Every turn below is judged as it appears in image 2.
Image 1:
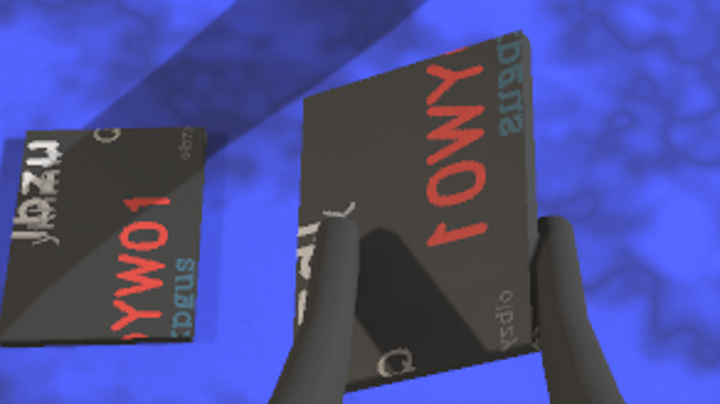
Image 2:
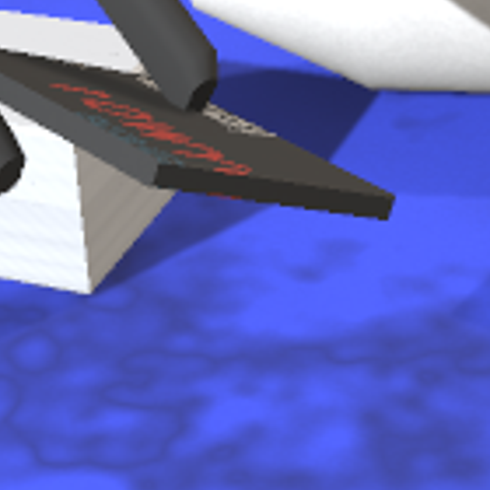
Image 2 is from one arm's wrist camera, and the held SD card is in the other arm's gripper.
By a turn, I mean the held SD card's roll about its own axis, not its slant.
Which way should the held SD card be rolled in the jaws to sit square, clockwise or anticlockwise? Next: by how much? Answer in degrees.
anticlockwise, 28°
